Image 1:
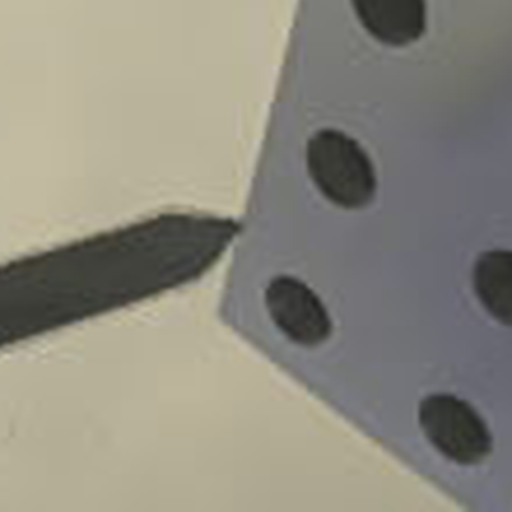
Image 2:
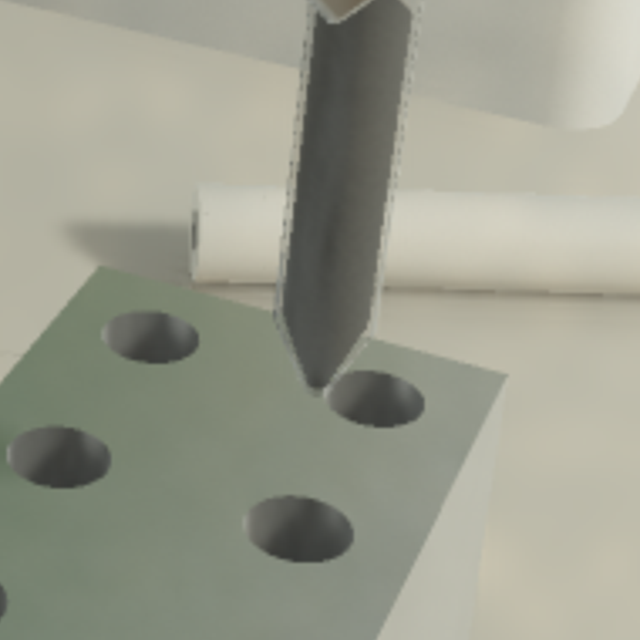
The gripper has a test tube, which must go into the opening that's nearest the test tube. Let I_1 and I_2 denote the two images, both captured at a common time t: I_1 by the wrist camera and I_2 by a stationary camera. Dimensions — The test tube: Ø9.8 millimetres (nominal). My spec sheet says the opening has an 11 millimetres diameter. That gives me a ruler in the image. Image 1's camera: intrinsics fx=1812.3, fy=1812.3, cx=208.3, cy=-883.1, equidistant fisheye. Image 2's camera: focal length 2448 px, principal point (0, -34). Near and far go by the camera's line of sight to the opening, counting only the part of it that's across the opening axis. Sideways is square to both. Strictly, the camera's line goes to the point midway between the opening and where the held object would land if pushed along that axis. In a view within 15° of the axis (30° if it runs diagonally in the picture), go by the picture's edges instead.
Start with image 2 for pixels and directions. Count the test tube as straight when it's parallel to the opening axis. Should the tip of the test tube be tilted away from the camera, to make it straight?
No

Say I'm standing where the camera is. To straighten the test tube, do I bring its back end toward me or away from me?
Away

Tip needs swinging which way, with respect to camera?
Toward the camera.
